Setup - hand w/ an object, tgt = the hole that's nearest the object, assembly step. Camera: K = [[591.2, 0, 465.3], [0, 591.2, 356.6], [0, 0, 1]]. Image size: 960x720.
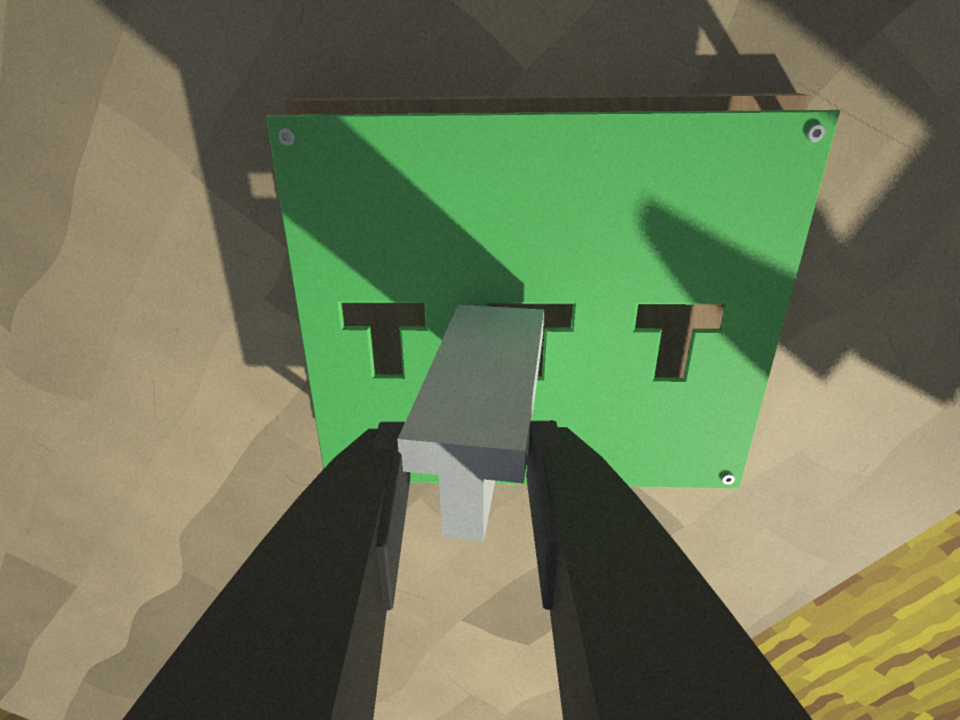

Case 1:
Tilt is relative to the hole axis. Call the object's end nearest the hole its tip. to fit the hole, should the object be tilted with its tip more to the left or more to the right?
left

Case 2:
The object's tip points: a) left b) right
b

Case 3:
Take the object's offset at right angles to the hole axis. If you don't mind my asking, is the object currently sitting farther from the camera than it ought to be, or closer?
closer

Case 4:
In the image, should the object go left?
No

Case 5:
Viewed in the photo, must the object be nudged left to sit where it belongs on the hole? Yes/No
No
